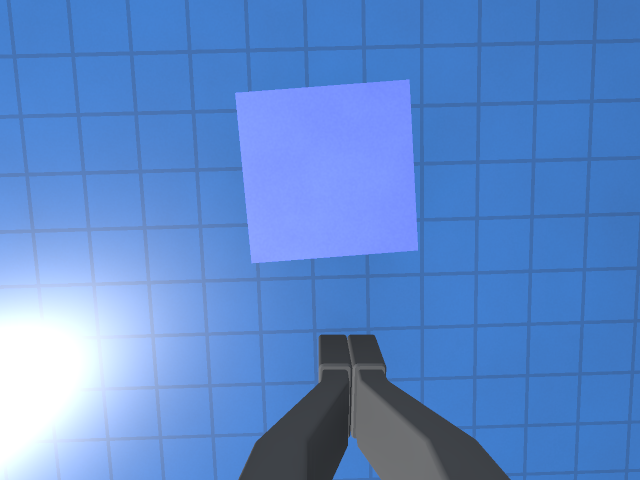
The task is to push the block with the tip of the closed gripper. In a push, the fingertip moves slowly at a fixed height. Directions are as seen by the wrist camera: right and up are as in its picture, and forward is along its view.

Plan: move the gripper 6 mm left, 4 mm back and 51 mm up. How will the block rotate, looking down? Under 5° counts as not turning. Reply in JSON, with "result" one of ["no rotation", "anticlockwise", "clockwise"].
{"result": "no rotation"}
